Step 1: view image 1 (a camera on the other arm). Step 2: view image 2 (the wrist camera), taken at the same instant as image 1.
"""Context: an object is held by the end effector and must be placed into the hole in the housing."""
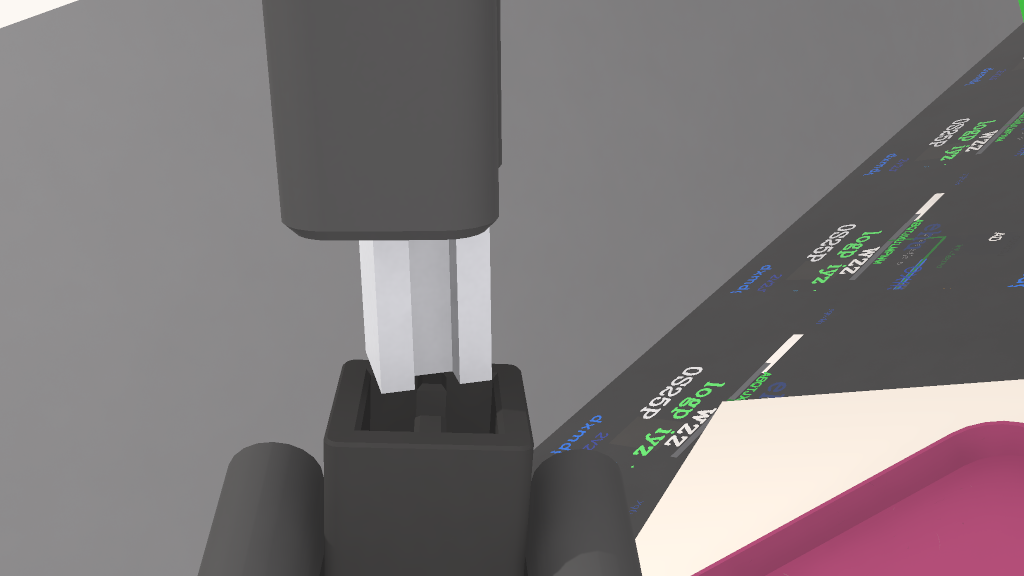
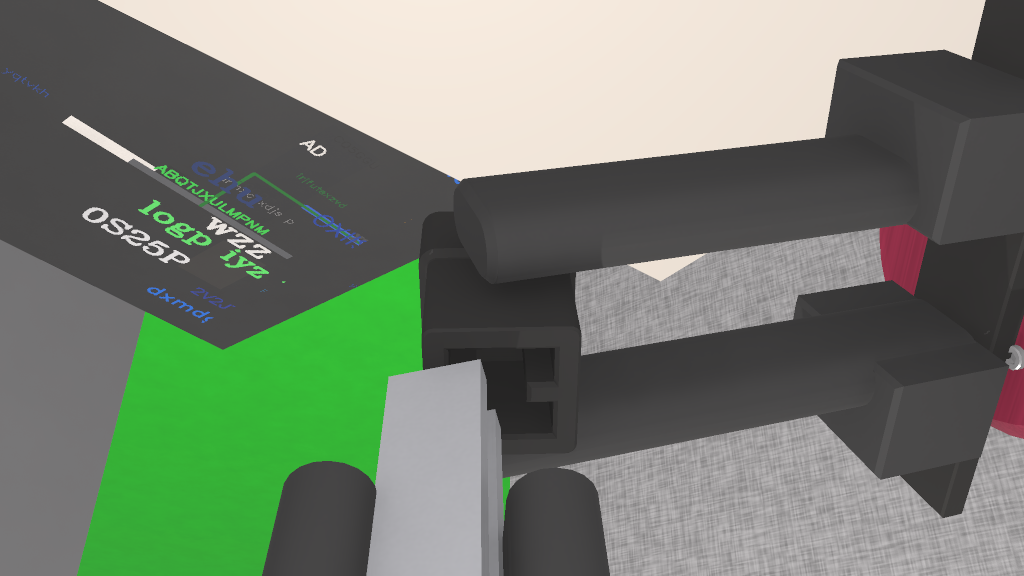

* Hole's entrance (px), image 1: (431, 399)
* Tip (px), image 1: (426, 365)
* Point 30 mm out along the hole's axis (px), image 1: (440, 162)
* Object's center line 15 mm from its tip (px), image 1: (422, 257)
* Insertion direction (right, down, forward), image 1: [-0.06, 0.94, 0.33]
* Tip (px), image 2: (446, 403)
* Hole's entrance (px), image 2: (502, 395)
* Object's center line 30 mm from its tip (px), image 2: (439, 554)
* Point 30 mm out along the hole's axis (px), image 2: (509, 532)
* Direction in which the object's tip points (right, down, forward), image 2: [-0.03, -0.55, 0.83]
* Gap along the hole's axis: 1 mm
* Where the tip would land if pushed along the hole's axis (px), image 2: (446, 400)
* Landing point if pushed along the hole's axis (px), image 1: (426, 370)
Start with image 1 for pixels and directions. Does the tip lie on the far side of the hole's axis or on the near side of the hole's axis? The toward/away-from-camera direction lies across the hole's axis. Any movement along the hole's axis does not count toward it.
Far side
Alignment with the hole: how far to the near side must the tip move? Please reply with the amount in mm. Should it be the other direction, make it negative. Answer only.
+9
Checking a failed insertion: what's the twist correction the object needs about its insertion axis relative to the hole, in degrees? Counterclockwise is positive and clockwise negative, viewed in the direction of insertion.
-12.4°
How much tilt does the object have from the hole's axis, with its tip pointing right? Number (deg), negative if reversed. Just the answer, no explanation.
+3.9
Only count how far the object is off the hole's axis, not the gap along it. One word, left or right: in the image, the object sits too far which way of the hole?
left
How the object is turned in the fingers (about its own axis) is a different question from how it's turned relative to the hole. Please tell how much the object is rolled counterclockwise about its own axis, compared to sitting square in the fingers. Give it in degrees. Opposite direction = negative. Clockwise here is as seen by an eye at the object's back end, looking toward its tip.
+16.2
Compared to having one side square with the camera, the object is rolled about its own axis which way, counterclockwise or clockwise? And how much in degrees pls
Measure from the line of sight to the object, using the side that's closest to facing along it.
Counterclockwise, 10.4 deg
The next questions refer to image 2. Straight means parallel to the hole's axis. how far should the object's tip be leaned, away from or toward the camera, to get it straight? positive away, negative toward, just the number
+3.9°
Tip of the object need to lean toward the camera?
No
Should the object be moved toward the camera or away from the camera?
toward the camera
